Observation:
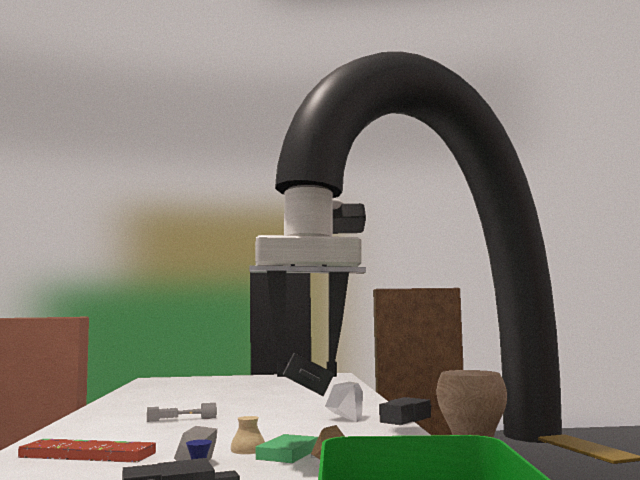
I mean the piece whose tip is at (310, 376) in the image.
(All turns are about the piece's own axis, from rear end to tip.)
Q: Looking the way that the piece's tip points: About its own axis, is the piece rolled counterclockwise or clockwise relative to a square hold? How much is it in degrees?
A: counterclockwise, 26.7°

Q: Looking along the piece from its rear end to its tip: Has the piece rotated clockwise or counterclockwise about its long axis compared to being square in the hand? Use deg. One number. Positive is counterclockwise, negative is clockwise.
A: 26.7

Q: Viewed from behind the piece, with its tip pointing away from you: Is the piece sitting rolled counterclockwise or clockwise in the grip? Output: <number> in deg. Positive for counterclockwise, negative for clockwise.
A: 26.7

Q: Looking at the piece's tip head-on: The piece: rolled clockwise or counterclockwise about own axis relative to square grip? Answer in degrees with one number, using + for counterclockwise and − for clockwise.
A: -26.7
